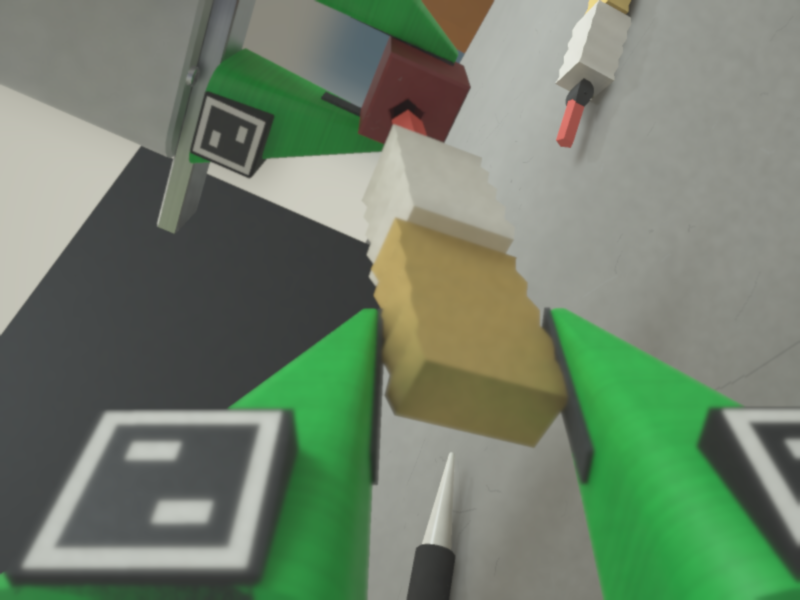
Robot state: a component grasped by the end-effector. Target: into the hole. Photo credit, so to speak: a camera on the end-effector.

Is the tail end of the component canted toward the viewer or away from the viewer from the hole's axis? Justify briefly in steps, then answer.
If it were straight, the component would be seen about 19° from end-on
It's seen about 21° from end-on
Its tail end leans 21 - 19 = 2° away from the viewer, so its leading end points toward the viewer
Answer: away
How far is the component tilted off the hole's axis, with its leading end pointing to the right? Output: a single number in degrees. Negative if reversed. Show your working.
Leading end at [406, 125]
50 mm back along its center line: [434, 229]
If it were straight, that would be at [411, 223]
The difference has a component of 23.8 px to the right
At about 5.76 px/mm, that's 23.8 / 5.76 = 4.1 mm
Its tail end leans asin(4.1 / 50) = 5° that way, so its leading end points to the left
Answer: -5
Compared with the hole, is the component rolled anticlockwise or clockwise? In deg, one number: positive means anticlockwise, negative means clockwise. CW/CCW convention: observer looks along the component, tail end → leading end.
0
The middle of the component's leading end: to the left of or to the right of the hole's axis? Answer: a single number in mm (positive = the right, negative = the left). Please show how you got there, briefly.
Leading end at [406, 125], hole at [406, 117]
Gap along the axis ≈ 5.2 mm
Pushed straight in, it lands at [406, 117]
Its miss has a component of 0.2 px to the left
Scale that way ≈ 4.15 px/mm
Offset = 0.2 / 4.15 = 0.0 mm
Answer: 0.0
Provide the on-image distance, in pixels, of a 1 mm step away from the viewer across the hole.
4.1
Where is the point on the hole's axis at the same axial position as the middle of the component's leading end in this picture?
[406, 124]
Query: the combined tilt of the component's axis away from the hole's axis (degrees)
5
